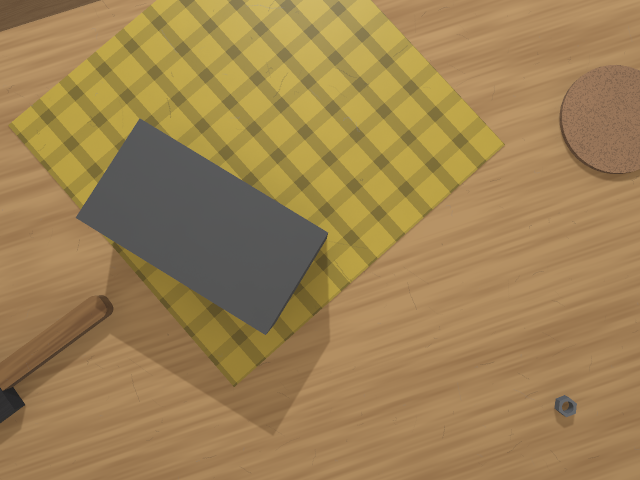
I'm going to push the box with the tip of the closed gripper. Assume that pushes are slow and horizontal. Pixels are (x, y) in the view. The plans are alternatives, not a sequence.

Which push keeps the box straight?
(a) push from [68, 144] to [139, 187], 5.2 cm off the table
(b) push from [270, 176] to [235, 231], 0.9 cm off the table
(a)

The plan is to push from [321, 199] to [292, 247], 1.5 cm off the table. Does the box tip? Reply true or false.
false

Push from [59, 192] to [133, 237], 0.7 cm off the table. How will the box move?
It slides, and turns counterclockwise by about 10° (seen from above).

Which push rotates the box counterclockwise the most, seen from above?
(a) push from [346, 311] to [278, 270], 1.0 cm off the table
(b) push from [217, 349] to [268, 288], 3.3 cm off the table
(b)

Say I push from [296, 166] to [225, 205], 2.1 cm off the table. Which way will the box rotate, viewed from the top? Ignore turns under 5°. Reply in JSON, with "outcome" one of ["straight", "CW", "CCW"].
{"outcome": "CCW"}

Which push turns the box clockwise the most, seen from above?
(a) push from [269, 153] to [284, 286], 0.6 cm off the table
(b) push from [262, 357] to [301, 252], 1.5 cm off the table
(a)

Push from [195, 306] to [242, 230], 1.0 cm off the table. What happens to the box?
It slides, and turns counterclockwise by about 35° (seen from above).

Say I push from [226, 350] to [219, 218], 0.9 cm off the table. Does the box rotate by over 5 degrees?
Yes.

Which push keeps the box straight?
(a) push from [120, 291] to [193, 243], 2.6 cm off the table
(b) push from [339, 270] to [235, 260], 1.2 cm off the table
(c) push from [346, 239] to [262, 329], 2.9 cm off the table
(a)

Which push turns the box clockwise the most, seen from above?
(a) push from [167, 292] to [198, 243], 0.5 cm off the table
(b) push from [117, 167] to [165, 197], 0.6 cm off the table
(a)
